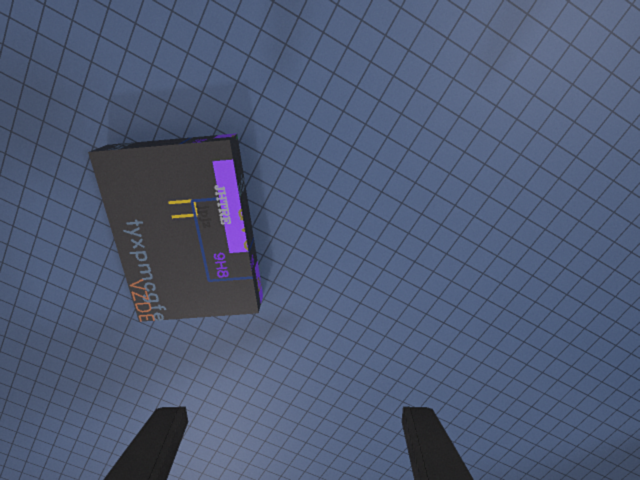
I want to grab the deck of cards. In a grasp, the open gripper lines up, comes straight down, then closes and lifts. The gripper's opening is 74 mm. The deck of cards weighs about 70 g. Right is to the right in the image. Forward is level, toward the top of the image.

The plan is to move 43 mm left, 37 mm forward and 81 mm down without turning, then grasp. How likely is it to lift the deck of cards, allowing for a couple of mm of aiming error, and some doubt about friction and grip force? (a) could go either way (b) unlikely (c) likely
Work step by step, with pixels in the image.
Open fingertips: (139, 227) and (291, 226)
Their height above the table: 4 mm
Way in: a finger hits the deck of cards at (122, 230).
Answer: b

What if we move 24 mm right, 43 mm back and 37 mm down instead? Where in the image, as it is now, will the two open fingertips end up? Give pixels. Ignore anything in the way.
(272, 422) and (432, 422)

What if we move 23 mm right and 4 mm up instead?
(252, 422) and (472, 422)

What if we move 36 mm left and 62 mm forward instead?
(36, 248) and (292, 247)

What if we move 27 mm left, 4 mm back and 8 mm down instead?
(121, 405) and (322, 405)

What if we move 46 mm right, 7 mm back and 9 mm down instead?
(320, 411) and (520, 411)

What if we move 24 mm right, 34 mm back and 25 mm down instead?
(268, 428) and (440, 428)

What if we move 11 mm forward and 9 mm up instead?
(175, 408) and (409, 408)
